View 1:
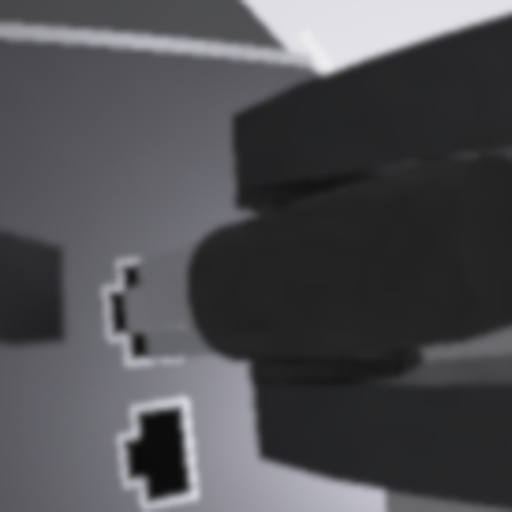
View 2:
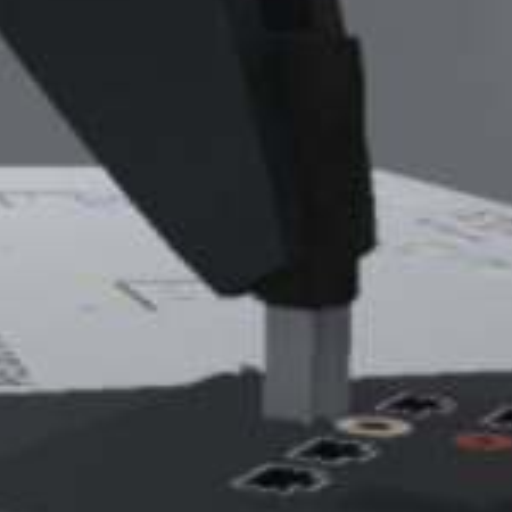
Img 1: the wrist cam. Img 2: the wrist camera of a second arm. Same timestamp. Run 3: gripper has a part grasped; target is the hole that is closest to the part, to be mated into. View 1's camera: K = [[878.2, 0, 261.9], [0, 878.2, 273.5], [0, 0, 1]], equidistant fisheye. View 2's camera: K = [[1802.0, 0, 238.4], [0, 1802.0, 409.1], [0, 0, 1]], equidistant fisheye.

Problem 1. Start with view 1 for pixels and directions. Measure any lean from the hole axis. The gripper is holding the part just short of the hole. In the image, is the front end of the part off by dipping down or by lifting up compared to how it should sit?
down
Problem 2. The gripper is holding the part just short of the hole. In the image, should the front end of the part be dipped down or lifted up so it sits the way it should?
up
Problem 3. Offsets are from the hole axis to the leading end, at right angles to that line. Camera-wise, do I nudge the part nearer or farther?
farther
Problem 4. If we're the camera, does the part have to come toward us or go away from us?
away from us
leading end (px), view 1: (166, 308)
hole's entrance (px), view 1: (150, 310)
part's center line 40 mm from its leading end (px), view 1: (418, 257)
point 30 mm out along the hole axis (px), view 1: (297, 294)
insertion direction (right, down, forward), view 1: [-0.59, 0.09, 0.80]
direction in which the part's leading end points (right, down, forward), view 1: [-0.59, 0.13, 0.80]
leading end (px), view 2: (303, 410)
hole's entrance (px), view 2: (278, 478)
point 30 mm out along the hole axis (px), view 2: (287, 257)
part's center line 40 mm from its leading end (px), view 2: (310, 108)
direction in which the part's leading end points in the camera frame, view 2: [-0.02, 0.97, 0.26]
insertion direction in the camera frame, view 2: [-0.04, 0.98, 0.22]
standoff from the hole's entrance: 9.8 mm
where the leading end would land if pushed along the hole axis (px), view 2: (300, 481)
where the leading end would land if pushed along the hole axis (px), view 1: (128, 312)
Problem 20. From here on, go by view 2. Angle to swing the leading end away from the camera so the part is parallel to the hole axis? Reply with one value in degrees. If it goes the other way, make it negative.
-2
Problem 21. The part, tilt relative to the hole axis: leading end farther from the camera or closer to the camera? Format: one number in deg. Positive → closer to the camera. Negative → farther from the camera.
-2
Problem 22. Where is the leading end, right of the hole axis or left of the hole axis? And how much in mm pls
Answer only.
right, 2.9 mm
